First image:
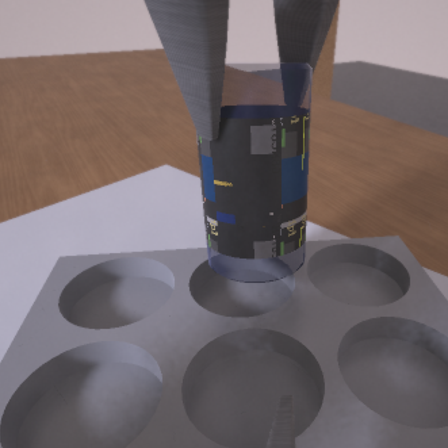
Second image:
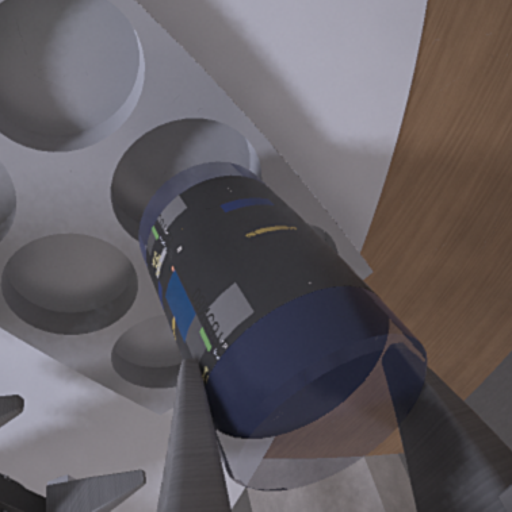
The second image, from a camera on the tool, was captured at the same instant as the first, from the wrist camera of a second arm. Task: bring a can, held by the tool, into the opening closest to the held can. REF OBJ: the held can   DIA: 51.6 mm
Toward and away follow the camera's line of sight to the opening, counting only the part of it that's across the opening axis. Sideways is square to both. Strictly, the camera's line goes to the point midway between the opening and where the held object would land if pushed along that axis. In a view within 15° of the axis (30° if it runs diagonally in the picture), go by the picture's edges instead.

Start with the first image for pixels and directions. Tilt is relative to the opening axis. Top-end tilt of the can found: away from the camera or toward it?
The top end is tilted 8.1° away from the camera.

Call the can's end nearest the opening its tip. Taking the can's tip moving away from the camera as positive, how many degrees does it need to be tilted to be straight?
8.1°

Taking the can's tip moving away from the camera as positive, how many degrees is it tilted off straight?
-8.1°

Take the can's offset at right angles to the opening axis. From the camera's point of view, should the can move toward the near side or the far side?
Toward the far side.

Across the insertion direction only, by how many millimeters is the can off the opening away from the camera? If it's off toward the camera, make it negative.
-0.9 mm

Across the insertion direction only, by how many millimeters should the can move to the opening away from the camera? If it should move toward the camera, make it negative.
+0.9 mm

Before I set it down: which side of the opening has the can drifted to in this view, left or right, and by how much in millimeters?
Right, 8.1 millimeters
